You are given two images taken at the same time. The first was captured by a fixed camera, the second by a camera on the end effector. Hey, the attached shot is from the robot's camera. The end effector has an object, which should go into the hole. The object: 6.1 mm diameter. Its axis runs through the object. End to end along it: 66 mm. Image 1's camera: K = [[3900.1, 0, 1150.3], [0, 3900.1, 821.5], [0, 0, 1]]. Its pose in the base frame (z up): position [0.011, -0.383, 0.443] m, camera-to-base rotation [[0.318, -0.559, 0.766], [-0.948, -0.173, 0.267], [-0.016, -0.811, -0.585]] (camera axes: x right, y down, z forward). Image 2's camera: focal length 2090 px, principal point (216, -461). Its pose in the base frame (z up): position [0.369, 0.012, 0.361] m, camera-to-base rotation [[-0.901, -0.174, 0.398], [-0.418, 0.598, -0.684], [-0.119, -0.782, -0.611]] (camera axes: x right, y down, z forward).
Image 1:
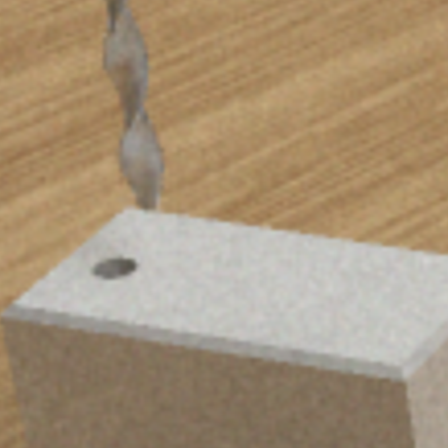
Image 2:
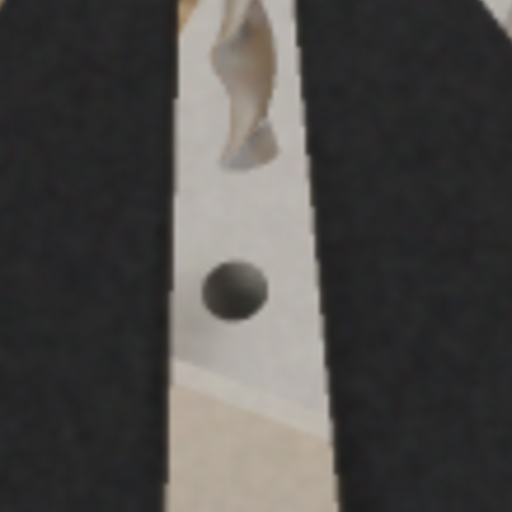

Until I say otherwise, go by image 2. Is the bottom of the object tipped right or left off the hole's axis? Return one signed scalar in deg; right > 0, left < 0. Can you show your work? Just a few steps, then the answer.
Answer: Bottom at (247, 157)
10 mm back along its center line: (244, 87)
If it were straight, that would be at (235, 91)
The difference has a component of 9.0 px right
At about 11.03 px/mm, that's 9.0 / 11.03 = 0.8 mm
Its rear end leans asin(0.8 / 10) = 5° that way, so its bottom points left
=> -5

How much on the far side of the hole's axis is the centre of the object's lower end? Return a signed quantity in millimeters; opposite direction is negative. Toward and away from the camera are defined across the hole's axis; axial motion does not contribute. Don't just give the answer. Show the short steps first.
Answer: Image 2: bottom at (247, 157), hole at (234, 290)
Image 1: bottom at (146, 201), hole at (114, 268)
Let g be the gap along the axis, d the offset away from image 2's camera, and s the offset to the right in image 2
s ≈ 3.5 mm
In image 2 it looks 11.2 mm out along the axis: 0.54 g + 0.84 d - 0.01 s = 11.2
In image 1 it looks 8.5 mm out along the axis: 0.9 g - 0.01 d - 0.45 s = 8.5
Solving: g = 11.3 mm, d = 6.1 mm
=> 6.1

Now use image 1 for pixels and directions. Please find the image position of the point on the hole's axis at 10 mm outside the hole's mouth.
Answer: (102, 204)

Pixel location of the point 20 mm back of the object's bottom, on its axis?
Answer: (127, 74)

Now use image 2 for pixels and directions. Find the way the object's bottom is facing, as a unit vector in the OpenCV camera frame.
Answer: [0.04, 0.81, 0.58]

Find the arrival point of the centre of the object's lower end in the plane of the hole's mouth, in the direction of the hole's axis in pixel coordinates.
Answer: (260, 228)

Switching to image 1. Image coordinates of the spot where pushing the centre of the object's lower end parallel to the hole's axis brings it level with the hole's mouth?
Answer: (160, 273)

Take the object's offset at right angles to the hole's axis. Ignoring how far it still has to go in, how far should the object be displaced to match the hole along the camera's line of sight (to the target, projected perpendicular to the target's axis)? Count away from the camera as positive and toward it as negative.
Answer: +3.7 mm
